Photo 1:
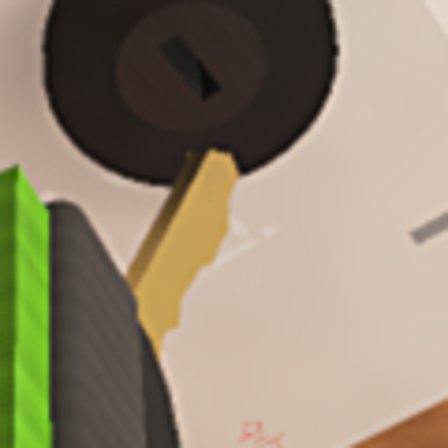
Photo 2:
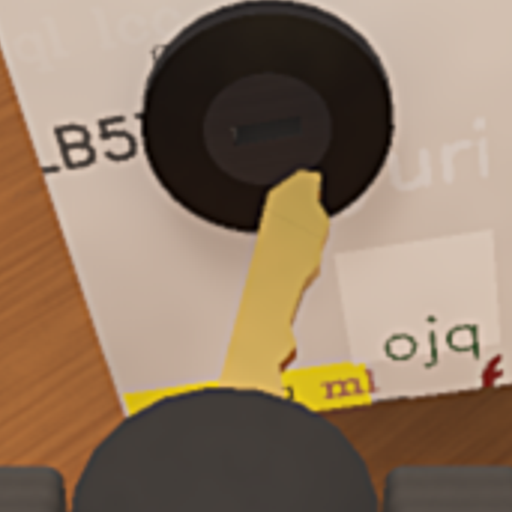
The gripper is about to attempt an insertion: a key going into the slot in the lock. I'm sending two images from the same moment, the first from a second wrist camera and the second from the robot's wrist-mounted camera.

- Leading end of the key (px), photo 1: (224, 168)
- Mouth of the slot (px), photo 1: (190, 68)
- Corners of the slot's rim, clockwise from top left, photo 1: (156, 47), (177, 33), (222, 88), (202, 101)
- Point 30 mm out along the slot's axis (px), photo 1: (213, 308)
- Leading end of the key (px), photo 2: (310, 178)
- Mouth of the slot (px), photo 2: (267, 130)
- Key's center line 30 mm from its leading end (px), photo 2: (241, 455)
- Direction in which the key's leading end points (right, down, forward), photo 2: [0.22, -0.86, 0.47]
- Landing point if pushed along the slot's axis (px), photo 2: (305, 122)
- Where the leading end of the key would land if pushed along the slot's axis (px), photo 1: (216, 97)
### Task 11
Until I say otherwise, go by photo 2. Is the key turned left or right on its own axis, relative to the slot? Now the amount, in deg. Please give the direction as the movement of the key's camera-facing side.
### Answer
Right, 11 degrees
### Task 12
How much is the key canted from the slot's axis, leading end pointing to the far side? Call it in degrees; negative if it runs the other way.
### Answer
-15
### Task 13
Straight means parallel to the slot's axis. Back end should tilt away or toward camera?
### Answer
toward
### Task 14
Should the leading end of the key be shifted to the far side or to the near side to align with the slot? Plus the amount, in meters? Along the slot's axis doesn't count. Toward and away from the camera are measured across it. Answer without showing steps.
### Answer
Far side, 0.0006 m
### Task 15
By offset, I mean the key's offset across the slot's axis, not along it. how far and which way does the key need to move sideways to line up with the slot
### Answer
3.7 mm left
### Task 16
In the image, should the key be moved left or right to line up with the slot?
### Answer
Left
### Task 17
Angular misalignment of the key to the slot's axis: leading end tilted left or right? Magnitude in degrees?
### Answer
Right, 14 degrees
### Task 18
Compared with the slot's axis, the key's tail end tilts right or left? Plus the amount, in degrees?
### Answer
Left, 14 degrees
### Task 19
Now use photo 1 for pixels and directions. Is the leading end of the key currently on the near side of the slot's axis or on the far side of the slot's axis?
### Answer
Far side
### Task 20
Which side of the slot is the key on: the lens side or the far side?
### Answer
the far side
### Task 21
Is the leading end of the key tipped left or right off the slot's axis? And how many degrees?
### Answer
Right, 19 degrees
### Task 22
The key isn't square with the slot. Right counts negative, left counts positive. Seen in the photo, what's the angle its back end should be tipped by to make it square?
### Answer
-19°
